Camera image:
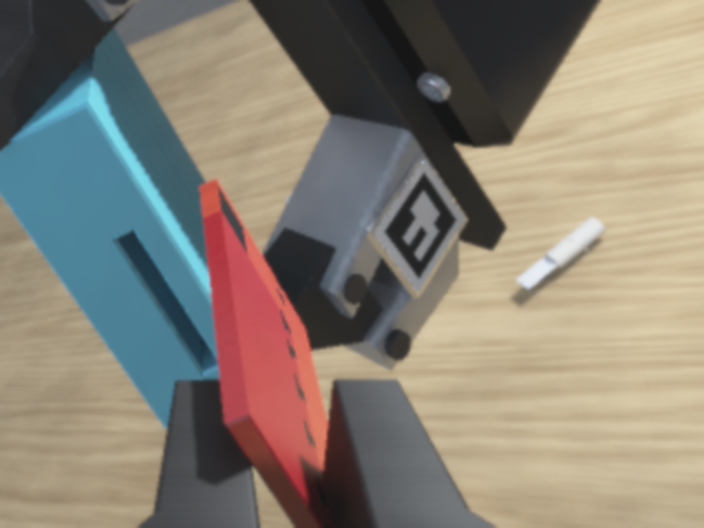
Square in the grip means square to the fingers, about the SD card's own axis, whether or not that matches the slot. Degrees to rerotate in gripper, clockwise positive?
+28.1°
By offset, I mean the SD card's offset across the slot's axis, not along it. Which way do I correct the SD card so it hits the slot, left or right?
left
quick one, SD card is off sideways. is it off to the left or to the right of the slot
to the right
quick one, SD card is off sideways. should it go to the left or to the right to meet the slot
to the left
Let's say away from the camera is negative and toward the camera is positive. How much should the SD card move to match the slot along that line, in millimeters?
-11.8 mm
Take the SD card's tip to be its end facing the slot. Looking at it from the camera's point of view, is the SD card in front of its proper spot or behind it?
front
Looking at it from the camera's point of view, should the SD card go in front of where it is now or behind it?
behind
